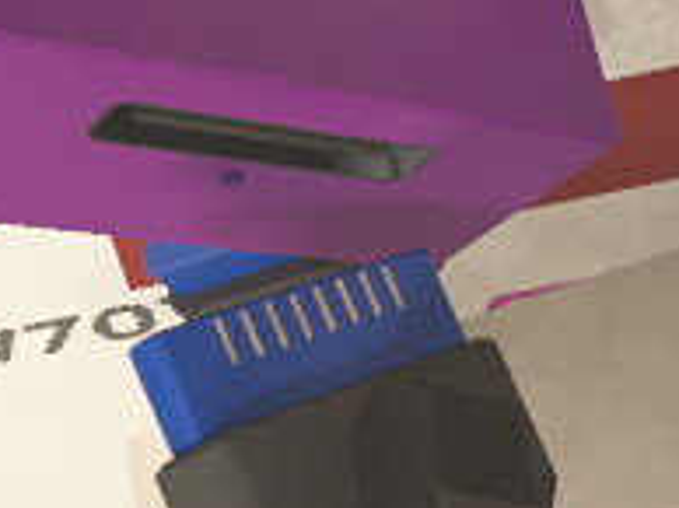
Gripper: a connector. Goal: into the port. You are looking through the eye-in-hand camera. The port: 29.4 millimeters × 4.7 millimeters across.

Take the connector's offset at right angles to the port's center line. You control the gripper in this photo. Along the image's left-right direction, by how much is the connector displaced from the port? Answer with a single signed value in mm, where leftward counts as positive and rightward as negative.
+1.1 mm
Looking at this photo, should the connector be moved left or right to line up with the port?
It should be moved right.
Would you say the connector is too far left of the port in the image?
Yes
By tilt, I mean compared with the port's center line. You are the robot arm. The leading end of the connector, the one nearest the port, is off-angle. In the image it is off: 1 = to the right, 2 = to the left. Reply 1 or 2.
2
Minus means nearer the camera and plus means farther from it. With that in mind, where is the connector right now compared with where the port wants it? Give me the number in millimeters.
+2.1 mm
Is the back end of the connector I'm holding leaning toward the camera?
No.
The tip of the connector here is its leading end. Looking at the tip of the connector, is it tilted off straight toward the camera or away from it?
Toward
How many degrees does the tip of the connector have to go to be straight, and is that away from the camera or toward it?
15°, away from the camera
